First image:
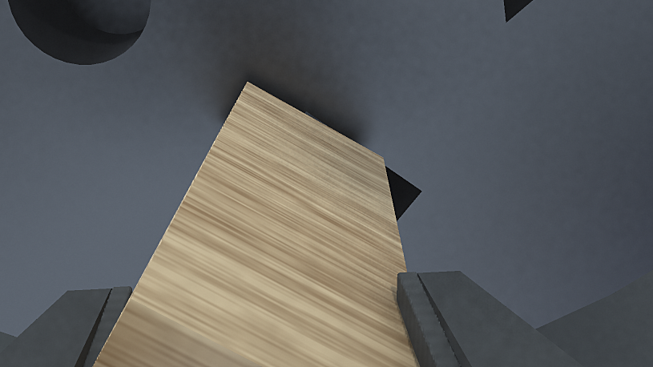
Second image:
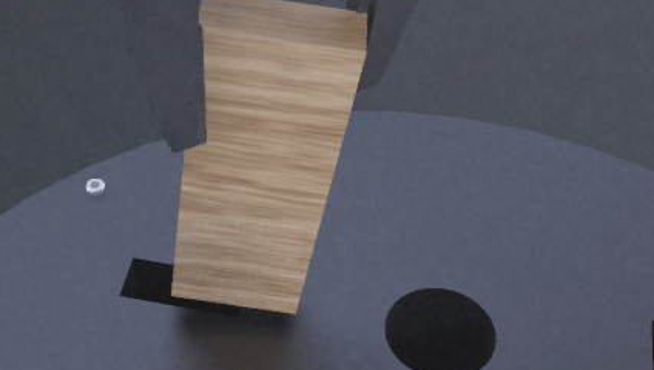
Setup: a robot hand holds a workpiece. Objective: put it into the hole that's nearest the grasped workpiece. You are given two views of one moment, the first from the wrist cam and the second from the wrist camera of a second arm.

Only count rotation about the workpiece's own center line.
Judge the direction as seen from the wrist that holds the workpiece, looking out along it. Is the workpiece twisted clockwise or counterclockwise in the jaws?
clockwise
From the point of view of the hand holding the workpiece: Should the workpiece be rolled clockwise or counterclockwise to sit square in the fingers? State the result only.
counterclockwise
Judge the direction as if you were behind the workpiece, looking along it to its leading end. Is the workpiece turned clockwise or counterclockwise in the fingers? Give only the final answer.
clockwise
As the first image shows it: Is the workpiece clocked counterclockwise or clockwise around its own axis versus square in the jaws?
clockwise
